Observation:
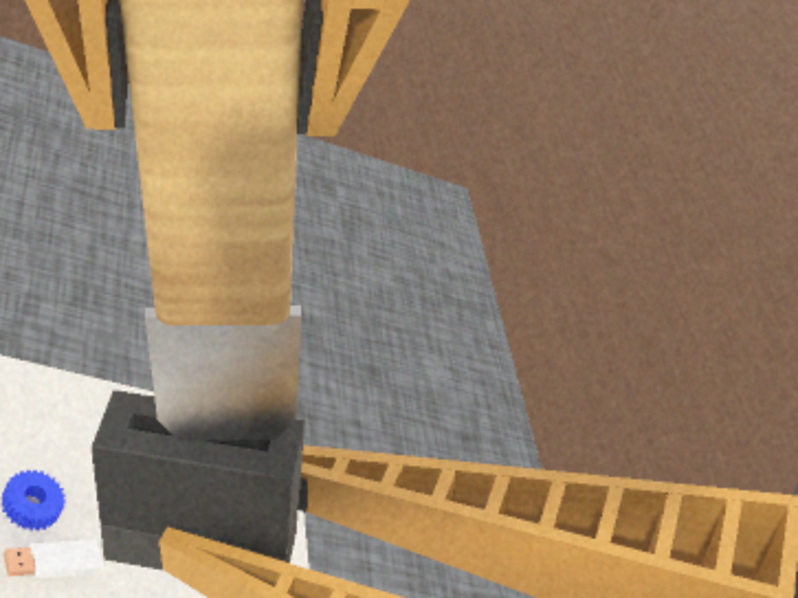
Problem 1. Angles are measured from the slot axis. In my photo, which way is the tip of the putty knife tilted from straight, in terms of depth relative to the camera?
Away from the camera
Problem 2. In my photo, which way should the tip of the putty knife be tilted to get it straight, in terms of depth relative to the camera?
Toward the camera
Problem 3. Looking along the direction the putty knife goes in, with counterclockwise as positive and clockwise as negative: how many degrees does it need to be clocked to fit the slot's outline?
-12°
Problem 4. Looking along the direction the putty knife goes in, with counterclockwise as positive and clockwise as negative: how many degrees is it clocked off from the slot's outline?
12°
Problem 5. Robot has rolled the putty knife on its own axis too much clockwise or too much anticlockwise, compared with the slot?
anticlockwise
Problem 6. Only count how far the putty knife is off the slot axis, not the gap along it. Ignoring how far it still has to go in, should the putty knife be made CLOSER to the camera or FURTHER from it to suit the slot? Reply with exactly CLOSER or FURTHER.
FURTHER
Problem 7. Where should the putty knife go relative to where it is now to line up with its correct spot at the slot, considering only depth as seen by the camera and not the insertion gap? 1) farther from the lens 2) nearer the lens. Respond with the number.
1
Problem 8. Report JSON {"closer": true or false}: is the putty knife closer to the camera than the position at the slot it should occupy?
{"closer": true}
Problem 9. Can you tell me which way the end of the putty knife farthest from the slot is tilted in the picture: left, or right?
Left
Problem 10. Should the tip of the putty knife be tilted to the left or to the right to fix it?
The tip should be tilted to the left.
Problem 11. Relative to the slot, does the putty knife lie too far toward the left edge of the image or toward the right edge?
It lies too far toward the right edge.
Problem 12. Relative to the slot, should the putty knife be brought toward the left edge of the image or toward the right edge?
It should be brought toward the left edge.
